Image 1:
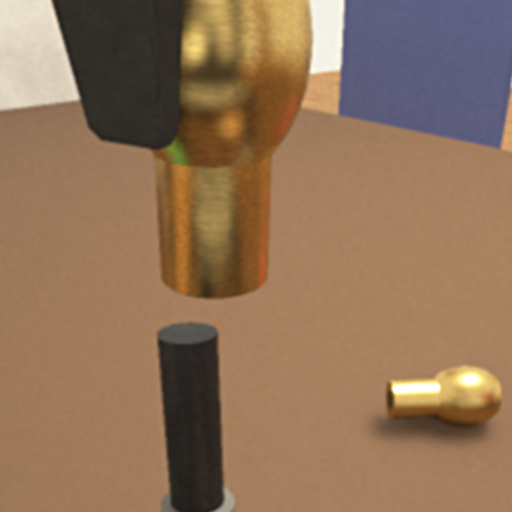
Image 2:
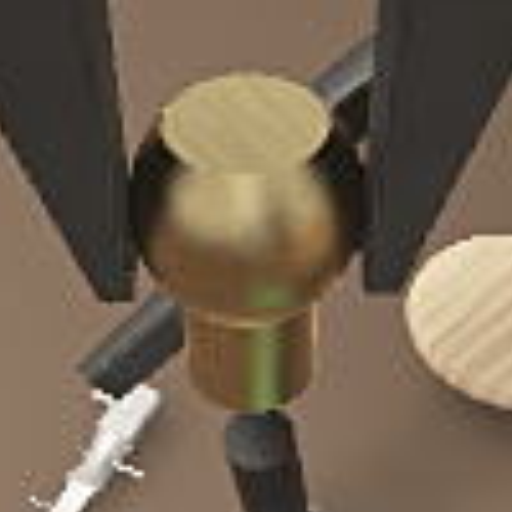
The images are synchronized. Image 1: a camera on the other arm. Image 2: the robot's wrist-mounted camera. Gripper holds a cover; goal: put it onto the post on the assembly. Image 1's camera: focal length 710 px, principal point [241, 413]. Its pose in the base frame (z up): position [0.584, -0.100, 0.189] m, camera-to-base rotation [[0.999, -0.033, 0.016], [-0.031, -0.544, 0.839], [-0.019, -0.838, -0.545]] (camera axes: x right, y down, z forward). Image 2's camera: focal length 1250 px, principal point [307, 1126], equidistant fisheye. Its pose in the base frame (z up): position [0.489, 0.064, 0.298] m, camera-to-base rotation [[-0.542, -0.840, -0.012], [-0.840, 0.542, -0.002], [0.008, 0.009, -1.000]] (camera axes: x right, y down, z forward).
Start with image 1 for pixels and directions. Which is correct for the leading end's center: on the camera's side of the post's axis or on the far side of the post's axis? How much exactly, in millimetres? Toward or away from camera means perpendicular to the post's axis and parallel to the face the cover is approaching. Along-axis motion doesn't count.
4 mm to the camera's side

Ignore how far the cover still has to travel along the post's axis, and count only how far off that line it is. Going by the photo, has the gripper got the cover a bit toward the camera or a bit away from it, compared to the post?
A bit toward the camera, 4 mm.

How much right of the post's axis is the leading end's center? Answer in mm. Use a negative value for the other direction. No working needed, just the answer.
5

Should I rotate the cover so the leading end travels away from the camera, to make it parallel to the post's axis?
No

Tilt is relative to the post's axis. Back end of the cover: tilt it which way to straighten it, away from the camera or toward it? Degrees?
Away from the camera, 8.3°
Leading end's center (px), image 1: [214, 276]
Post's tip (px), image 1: [187, 332]
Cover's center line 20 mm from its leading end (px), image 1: [213, 153]
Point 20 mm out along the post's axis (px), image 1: [180, 219]
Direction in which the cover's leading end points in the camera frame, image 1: [-0.01, 0.82, 0.58]
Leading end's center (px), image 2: [251, 364]
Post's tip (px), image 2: [258, 437]
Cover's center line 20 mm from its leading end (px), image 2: [249, 277]
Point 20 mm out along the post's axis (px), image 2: [241, 372]
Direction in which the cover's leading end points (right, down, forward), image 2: [-0.02, 0.04, 1.00]
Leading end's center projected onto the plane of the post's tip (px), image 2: [260, 401]
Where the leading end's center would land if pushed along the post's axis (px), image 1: [217, 339]
